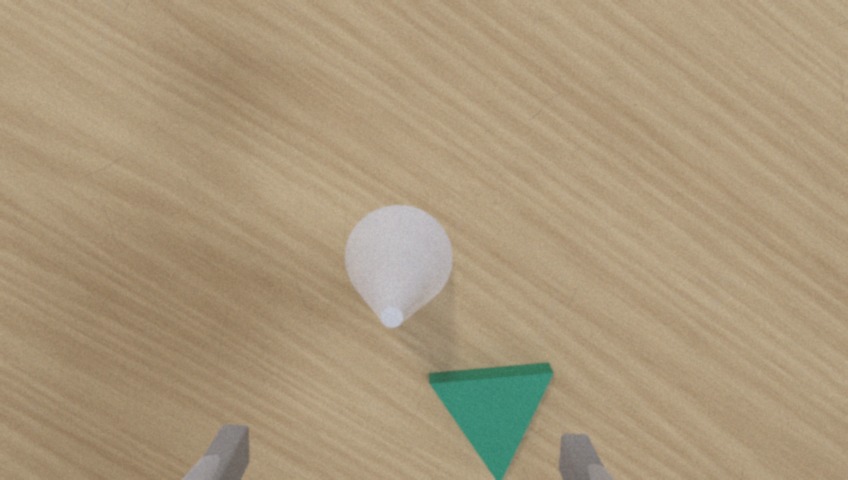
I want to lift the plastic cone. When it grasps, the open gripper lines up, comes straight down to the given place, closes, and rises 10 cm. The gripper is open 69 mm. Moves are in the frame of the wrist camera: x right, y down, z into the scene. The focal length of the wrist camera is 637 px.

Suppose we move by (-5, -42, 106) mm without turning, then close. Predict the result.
The fingers miss it, and close on air.

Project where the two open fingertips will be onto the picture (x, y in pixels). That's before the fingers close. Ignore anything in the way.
(312, 248) and (489, 254)

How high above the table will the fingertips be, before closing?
70 mm

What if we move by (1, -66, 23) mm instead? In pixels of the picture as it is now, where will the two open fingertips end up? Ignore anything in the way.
(276, 157) and (542, 167)

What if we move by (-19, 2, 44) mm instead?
(226, 403) and (463, 410)

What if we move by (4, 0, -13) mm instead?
(250, 465) and (590, 473)

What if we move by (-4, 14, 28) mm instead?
(262, 463) and (521, 469)

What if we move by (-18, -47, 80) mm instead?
(259, 236) and (457, 242)
